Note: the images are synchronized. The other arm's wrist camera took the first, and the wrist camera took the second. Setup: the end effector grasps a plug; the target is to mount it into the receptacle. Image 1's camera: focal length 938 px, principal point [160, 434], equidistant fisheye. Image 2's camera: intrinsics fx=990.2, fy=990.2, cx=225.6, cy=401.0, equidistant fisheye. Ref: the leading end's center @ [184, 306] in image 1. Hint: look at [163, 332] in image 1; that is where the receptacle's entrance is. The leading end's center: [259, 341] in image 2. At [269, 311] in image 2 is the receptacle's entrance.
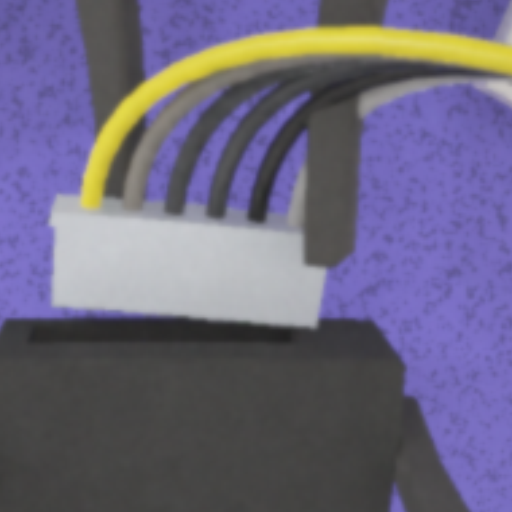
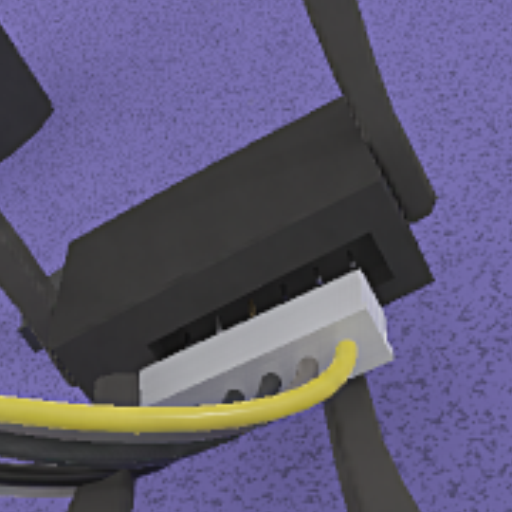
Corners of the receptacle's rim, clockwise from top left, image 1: [34, 324], [291, 324], [299, 343], [26, 343]
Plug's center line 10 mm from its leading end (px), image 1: [191, 243]
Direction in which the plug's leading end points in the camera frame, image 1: [-0.09, 0.86, 0.51]
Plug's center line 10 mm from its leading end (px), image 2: [255, 374]
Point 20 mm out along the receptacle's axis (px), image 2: [280, 382]
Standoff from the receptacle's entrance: 4 mm
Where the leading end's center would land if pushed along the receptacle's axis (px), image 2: [258, 330]
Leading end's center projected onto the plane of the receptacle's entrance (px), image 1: [184, 328]
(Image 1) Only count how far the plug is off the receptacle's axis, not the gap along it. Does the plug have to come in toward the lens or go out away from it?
in
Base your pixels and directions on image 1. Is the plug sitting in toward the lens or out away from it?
out
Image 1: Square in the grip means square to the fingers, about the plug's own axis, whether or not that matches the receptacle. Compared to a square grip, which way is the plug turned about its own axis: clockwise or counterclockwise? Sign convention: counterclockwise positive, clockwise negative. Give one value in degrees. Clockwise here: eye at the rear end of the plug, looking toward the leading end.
+29
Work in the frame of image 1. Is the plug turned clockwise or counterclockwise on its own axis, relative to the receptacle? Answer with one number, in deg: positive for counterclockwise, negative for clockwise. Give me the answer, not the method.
+1
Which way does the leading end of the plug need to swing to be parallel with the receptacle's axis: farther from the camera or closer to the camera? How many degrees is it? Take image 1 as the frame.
Closer, 7°
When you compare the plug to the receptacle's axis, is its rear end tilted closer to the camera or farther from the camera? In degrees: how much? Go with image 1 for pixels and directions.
Closer, 7°
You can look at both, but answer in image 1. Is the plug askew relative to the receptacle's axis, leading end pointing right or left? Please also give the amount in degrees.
Left, 5°
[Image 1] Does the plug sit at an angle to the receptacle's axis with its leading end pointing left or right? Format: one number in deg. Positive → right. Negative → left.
-5
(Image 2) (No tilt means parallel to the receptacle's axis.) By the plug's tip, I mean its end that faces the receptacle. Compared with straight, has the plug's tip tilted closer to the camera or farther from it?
Farther from the camera.
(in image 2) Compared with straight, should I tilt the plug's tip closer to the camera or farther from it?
Closer to the camera.
